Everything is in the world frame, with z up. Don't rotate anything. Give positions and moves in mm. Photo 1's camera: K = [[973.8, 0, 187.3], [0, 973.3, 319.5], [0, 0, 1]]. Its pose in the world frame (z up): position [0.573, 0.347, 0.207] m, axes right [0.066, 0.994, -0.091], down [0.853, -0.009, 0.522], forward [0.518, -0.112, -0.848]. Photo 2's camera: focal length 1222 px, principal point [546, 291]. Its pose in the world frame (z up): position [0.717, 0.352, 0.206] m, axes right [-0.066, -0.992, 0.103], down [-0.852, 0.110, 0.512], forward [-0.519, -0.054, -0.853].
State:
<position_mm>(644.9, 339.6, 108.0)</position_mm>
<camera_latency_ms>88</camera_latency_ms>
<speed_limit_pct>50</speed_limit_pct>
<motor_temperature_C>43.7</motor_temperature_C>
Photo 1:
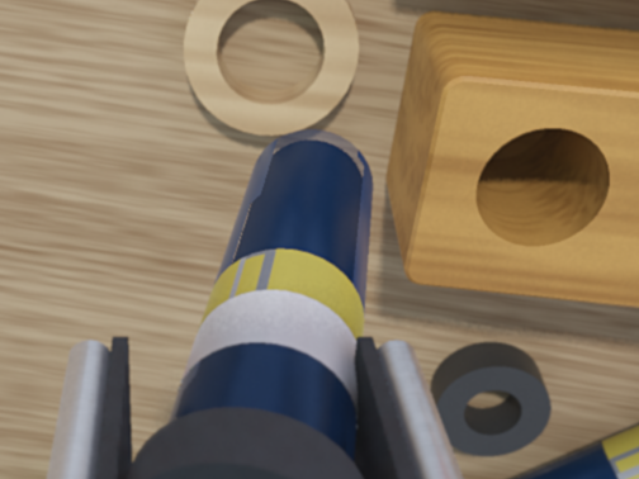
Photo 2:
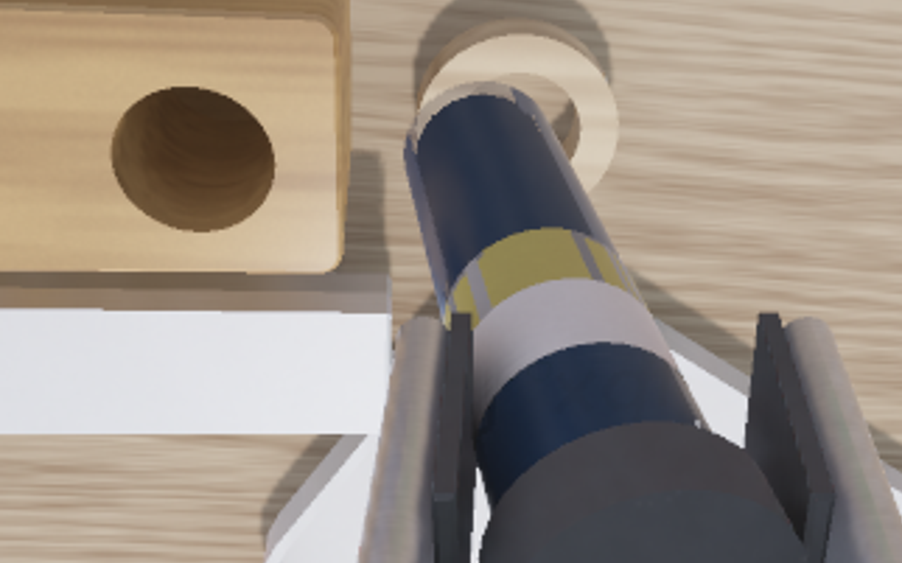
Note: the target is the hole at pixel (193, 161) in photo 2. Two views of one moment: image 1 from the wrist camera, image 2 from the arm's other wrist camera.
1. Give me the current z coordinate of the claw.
108.0

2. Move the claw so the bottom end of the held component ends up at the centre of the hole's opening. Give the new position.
(647.2, 379.9, 106.9)

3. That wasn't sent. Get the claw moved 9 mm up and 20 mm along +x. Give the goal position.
(664.9, 339.6, 117.0)

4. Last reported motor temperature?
43.7 C
